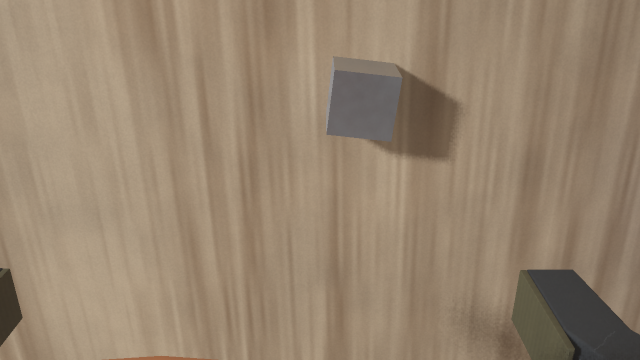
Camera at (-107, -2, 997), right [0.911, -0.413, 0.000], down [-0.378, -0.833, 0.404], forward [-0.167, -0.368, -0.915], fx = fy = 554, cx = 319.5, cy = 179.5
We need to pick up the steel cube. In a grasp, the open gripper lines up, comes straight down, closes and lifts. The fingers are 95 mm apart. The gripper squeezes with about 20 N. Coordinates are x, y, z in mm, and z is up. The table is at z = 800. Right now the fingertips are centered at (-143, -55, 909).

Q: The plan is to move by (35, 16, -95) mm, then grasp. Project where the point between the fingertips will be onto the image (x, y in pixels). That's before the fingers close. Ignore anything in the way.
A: (365, 48)

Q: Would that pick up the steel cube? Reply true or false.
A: false
